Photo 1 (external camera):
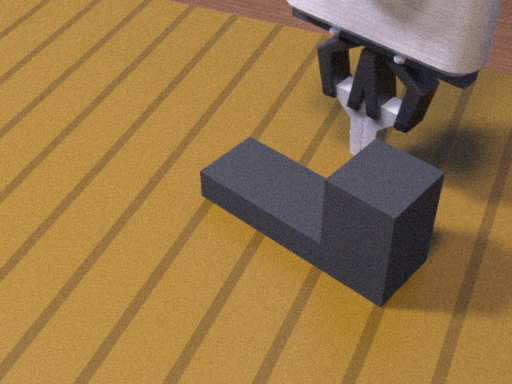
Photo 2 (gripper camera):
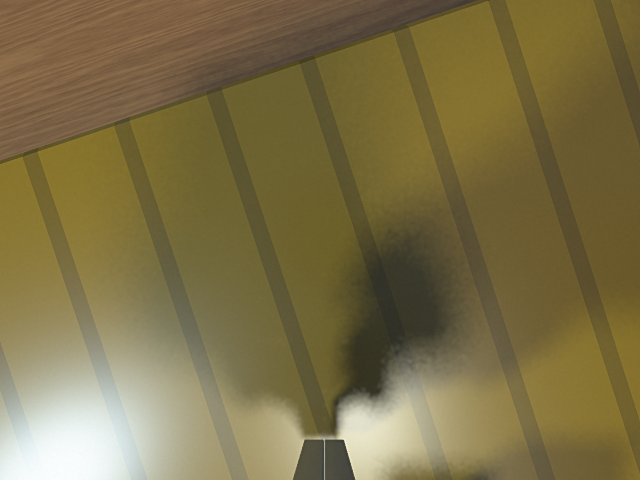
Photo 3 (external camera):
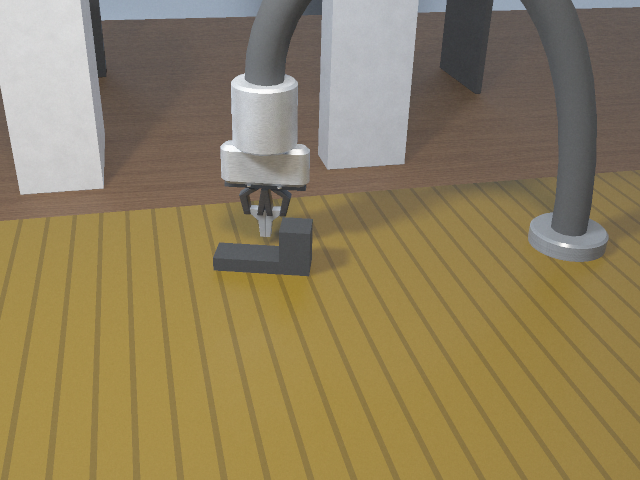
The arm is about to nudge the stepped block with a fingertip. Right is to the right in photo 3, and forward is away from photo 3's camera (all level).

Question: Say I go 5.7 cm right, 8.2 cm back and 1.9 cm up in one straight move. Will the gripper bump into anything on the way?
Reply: Yes
